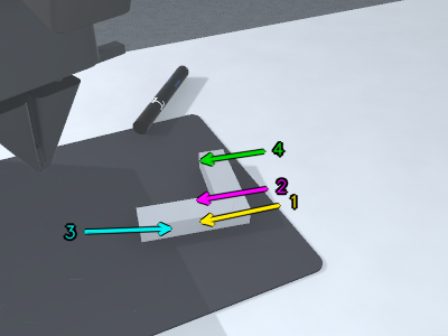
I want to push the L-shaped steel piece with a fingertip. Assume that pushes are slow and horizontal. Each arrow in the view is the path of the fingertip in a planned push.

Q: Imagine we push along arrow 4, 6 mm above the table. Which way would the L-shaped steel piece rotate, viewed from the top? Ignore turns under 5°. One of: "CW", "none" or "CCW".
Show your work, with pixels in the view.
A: The push goes from [263, 151] to [202, 160].
In the view, it goes mostly left.
The center of mass is at [204, 198].
The push's line passes above the center of mass.
Pushing left, above the center of mass, turns it counterclockwise.
Answer: CCW
